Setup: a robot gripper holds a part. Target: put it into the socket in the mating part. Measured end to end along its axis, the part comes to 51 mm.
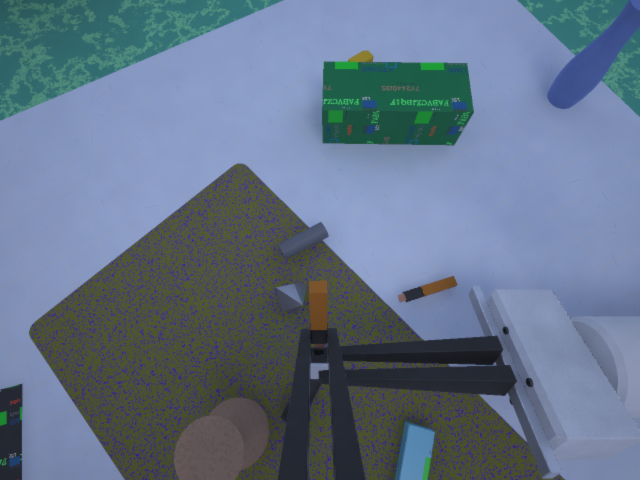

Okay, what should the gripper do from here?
It's lined up and straight, so push it straight in.

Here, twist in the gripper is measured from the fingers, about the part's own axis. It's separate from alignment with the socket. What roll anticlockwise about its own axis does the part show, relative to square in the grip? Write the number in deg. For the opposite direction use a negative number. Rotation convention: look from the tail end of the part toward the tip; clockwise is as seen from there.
0

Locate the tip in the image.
x=319, y=345

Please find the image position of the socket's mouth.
x=319, y=351

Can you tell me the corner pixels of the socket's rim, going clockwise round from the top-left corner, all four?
x=313, y=349, x=324, y=349, x=324, y=354, x=313, y=354

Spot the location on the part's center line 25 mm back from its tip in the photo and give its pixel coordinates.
x=318, y=319

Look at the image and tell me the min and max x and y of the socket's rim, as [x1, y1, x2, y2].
[313, 349, 324, 354]

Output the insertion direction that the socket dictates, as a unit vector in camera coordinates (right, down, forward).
[0.01, 0.73, 0.68]

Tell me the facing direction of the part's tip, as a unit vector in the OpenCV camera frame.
[0.01, 0.73, 0.68]

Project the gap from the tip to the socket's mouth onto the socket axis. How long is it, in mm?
7 mm

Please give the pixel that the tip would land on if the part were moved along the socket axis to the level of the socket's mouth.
x=319, y=351

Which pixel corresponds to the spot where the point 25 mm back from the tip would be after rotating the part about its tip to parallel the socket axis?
x=318, y=319

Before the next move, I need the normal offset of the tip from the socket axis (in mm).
0
